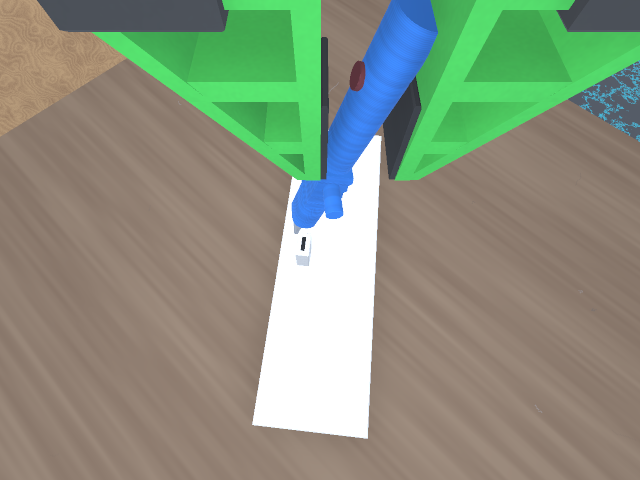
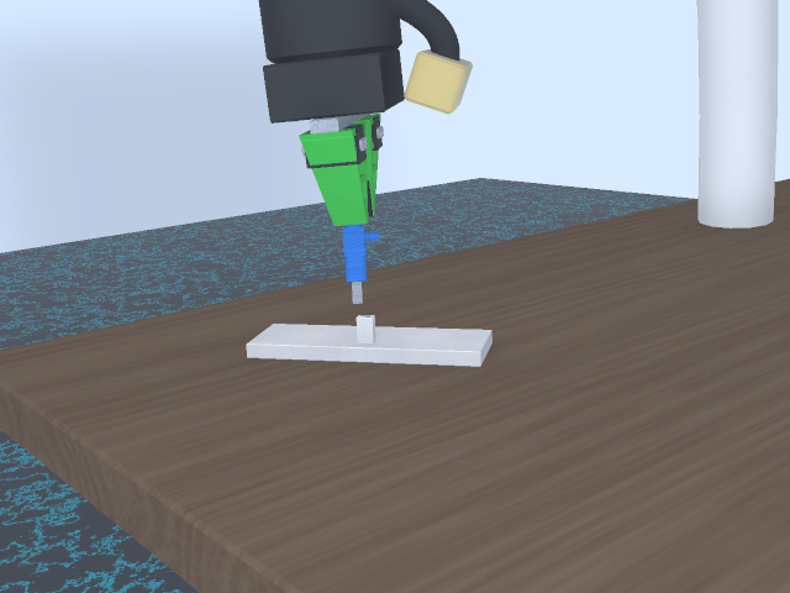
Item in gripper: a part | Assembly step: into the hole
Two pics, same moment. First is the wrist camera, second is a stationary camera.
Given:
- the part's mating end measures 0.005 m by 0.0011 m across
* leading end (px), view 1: (295, 227)
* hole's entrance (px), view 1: (303, 243)
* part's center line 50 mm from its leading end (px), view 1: (355, 123)
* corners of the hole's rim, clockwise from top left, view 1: (302, 236), (306, 237), (304, 250), (300, 250)
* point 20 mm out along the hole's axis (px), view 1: (301, 221)
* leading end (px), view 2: (357, 303)
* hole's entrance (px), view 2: (365, 316)
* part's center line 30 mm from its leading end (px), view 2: (354, 245)
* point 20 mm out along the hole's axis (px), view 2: (363, 278)
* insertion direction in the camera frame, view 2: [0.04, 0.97, 0.24]
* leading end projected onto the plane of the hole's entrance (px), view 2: (358, 317)
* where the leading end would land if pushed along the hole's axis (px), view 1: (296, 235)
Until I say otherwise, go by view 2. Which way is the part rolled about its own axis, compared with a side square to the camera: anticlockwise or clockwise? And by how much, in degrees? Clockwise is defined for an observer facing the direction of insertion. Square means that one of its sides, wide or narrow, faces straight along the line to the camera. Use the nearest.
Can't tell exactly from this view: probably between 34° clockwise and 25° anticlockwise. A closer look or another angle would help.
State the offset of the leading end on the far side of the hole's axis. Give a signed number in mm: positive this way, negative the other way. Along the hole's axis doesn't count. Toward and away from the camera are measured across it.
-2.0
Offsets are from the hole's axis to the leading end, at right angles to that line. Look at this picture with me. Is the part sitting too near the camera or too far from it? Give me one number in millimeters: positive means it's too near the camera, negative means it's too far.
+2.0 mm
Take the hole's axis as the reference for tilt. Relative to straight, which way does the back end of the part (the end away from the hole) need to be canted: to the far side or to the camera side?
Camera side
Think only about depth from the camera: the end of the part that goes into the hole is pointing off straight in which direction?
Toward the camera
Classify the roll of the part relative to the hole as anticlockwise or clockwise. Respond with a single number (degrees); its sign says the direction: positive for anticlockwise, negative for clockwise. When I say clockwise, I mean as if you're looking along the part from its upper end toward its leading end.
12
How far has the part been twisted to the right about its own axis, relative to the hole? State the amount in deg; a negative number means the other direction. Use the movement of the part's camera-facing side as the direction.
12
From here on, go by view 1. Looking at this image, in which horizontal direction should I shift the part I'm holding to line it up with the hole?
To the right.
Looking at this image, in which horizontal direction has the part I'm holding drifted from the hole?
To the left.
